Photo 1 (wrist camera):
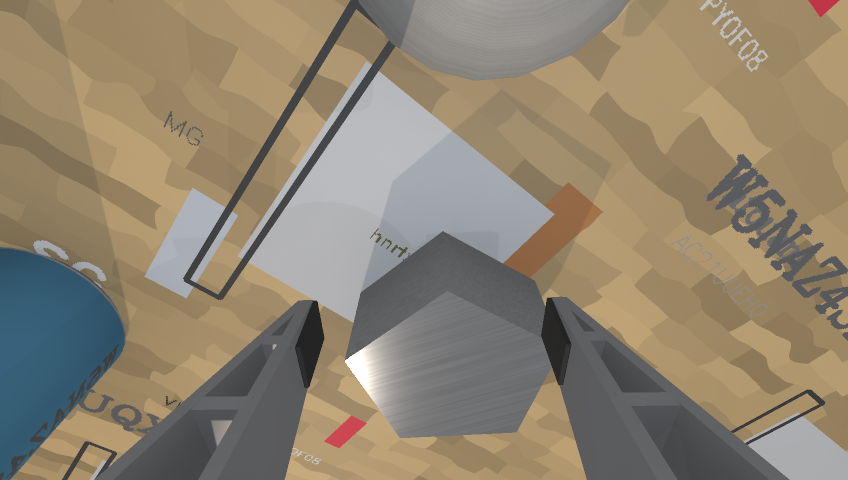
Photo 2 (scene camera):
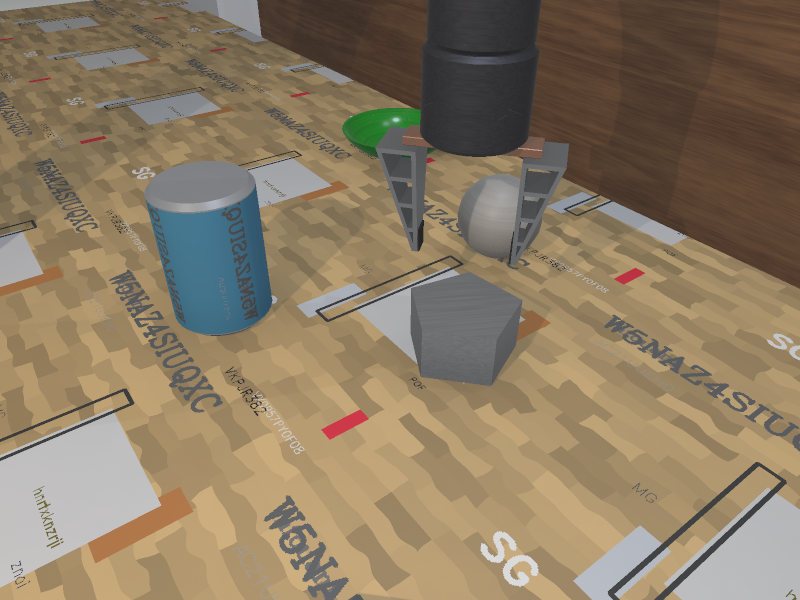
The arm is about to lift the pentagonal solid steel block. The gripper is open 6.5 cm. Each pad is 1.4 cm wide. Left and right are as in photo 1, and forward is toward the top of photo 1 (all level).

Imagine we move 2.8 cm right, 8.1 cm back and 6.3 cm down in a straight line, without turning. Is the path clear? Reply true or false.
false
